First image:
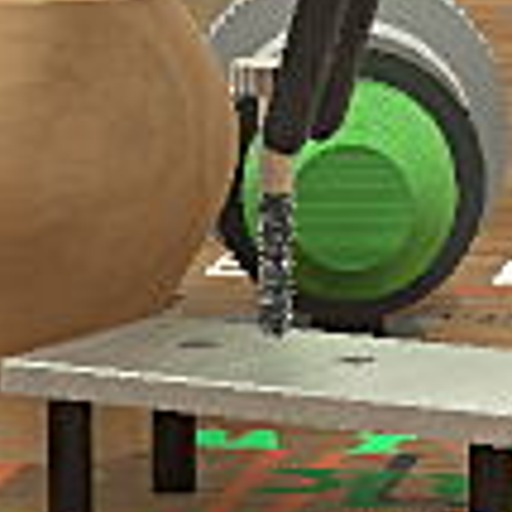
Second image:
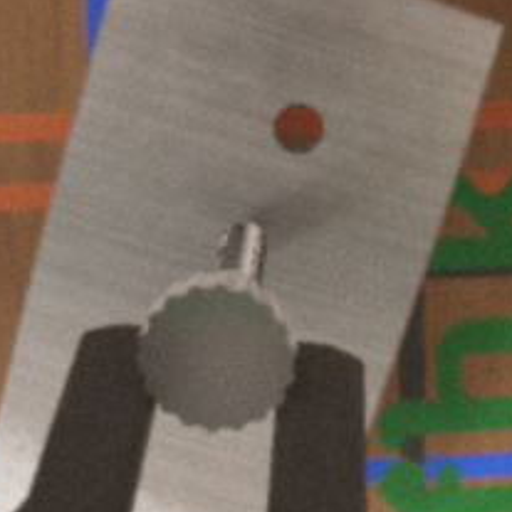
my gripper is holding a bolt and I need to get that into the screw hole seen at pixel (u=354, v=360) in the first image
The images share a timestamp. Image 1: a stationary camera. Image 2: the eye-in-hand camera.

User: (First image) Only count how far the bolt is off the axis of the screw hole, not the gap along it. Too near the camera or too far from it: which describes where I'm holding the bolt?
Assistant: Too far from it.
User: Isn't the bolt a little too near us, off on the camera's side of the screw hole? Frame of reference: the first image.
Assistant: No
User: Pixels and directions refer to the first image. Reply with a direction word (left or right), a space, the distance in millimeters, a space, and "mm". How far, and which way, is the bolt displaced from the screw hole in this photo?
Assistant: left 9 mm
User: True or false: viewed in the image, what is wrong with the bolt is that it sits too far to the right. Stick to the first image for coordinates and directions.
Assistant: False
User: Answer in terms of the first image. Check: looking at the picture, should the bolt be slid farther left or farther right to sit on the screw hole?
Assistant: Farther right
